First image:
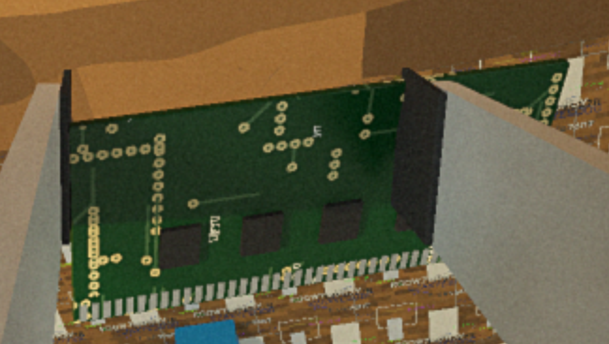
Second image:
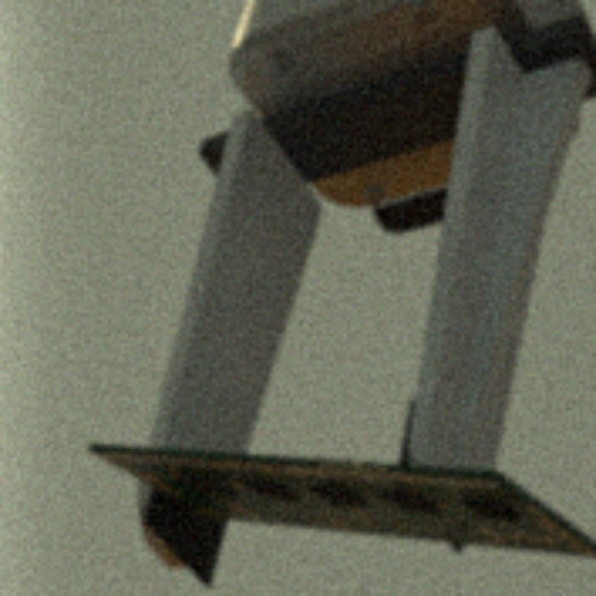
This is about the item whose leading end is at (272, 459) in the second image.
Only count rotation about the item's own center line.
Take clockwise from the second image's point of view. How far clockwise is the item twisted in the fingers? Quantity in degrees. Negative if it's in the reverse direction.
13.2

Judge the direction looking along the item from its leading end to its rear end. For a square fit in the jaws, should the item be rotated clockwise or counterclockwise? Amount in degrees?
counterclockwise, 13.2 degrees

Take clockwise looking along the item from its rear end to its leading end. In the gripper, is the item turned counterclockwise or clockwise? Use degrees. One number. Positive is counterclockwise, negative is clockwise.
13.2

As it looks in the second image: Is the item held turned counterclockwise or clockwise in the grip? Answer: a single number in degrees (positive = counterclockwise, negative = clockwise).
-13.2
